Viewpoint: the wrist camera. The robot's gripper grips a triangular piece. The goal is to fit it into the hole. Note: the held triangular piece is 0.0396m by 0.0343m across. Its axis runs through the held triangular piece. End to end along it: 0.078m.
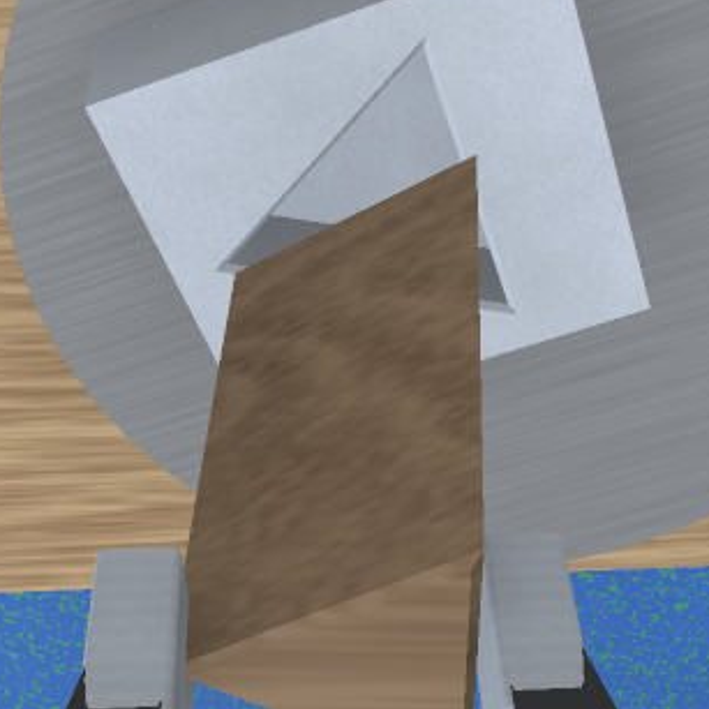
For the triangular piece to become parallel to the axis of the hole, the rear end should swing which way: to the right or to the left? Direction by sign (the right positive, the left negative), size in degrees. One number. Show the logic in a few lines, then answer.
Tip at (392, 271)
50 mm back along its center line: (380, 506)
If it were straight, that would be at (416, 496)
The difference has a component of 36.2 px to the left
At about 8.15 px/mm, that's 36.2 / 8.15 = 4.4 mm
Its rear end leans asin(4.4 / 50) = 5° that way, so its tip points to the right
Answer: +5
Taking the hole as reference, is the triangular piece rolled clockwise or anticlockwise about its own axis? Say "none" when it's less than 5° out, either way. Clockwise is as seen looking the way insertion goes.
clockwise
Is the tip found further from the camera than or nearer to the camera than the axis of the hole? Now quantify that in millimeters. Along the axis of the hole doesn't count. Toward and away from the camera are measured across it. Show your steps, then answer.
Tip at (392, 271), hole at (386, 214)
Gap along the axis ≈ 10.3 mm
Pushed straight in, it lands at (388, 234)
Its miss has a component of 19.7 px further from the camera
Scale that way ≈ 5.93 px/mm
Offset = 19.7 / 5.93 = 3.3 mm
Answer: further, 3.3 mm
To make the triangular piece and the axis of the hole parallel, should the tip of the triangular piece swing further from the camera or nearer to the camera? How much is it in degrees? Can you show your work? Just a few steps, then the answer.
If it were straight, the triangular piece would be seen about 33° from end-on
It's seen about 34° from end-on
Its rear end leans 34 - 33 = 1° further from the camera, so its tip points nearer to the camera
Answer: further, 1°
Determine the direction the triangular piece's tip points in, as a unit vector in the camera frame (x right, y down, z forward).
[0.02, -0.74, 0.68]
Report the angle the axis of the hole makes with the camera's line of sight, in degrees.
30°
